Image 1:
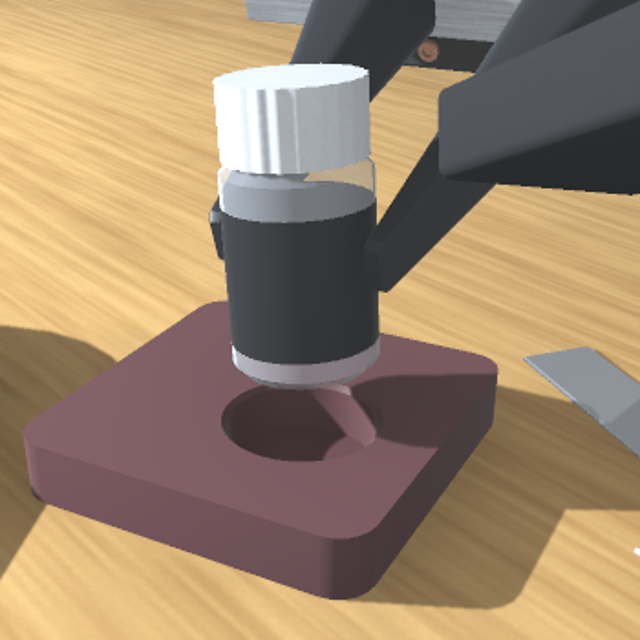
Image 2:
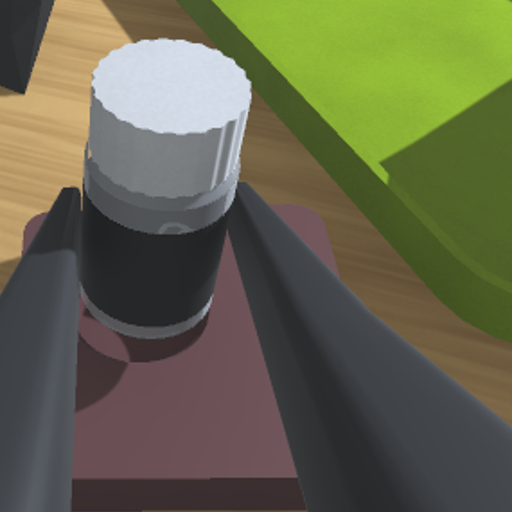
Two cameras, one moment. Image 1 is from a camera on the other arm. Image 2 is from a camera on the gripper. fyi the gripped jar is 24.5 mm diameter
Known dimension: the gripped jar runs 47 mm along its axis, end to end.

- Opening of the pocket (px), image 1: (302, 418)
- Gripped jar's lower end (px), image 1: (306, 364)
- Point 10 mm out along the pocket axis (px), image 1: (302, 365)
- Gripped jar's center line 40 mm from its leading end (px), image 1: (293, 123)
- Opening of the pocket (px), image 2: (138, 306)
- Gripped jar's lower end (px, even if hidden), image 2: (144, 291)
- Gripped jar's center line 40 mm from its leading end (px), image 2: (166, 121)
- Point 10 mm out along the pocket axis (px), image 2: (138, 271)
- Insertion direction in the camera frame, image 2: [0.07, 0.73, 0.68]
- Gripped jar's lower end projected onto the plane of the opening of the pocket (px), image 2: (144, 320)
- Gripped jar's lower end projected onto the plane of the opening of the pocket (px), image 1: (306, 407)
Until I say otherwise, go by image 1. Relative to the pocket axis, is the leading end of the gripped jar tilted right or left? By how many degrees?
Right, 3.0°
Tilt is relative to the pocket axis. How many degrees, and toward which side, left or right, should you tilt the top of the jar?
3.0 degrees, right
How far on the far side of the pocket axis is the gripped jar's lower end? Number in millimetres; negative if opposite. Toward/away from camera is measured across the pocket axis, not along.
3.7
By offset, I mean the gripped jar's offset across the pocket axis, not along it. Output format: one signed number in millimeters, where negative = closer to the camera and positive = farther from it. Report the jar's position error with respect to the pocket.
3.7
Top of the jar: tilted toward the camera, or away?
Away
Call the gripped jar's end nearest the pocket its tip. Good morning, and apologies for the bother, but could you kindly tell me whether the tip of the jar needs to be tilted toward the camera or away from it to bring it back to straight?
Away
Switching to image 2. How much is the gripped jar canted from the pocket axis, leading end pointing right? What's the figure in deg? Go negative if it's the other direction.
-4.4
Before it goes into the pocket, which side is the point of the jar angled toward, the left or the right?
It's angled toward the left.
